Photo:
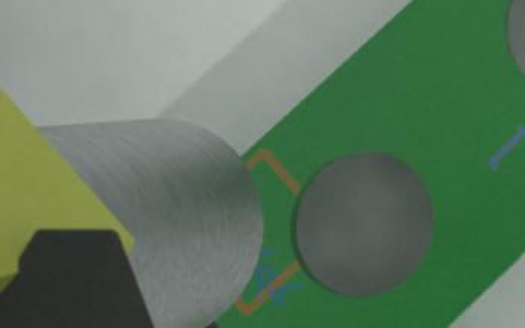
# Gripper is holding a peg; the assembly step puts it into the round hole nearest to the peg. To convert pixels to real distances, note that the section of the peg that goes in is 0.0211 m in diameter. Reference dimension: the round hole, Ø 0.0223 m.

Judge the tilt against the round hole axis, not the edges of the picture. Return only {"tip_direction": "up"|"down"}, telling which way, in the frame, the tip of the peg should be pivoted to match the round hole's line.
{"tip_direction": "down"}
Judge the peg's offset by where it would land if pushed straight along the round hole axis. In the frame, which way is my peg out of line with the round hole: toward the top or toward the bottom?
top
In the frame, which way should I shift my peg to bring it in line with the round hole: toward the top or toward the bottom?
bottom
